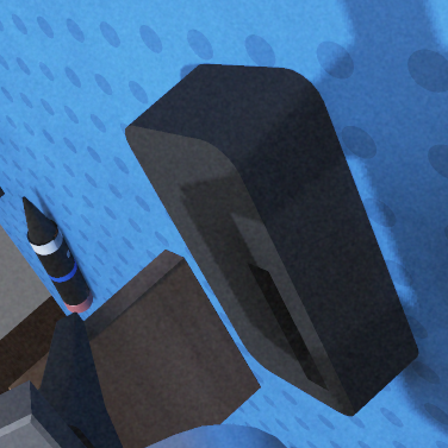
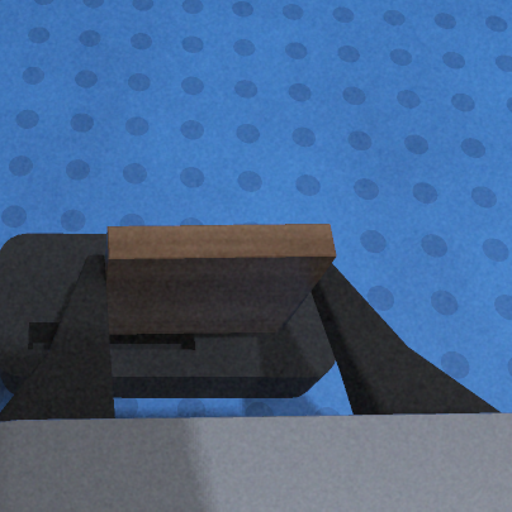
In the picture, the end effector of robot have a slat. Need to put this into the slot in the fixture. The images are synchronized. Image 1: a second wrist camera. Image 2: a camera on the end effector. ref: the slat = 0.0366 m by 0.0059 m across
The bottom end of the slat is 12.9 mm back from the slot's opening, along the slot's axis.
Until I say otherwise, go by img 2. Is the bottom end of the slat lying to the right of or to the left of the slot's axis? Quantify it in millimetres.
15.4 mm right
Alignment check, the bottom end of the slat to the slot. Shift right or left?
Left
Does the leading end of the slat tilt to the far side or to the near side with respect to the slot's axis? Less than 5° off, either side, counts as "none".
none
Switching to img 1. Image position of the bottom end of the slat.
[216, 321]
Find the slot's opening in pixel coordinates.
[289, 329]
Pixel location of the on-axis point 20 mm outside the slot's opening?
[218, 393]
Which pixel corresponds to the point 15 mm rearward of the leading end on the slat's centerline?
[158, 372]
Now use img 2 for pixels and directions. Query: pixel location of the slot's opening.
[111, 336]
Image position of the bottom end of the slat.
[190, 319]
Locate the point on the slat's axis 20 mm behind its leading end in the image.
[204, 283]
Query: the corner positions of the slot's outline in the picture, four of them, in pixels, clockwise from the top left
[29, 322], [193, 322], [195, 349], [27, 349]
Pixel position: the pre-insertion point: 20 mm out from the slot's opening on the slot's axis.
[115, 304]
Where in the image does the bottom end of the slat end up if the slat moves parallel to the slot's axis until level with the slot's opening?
[182, 339]
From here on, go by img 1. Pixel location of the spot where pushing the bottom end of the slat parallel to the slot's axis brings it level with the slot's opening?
[264, 277]
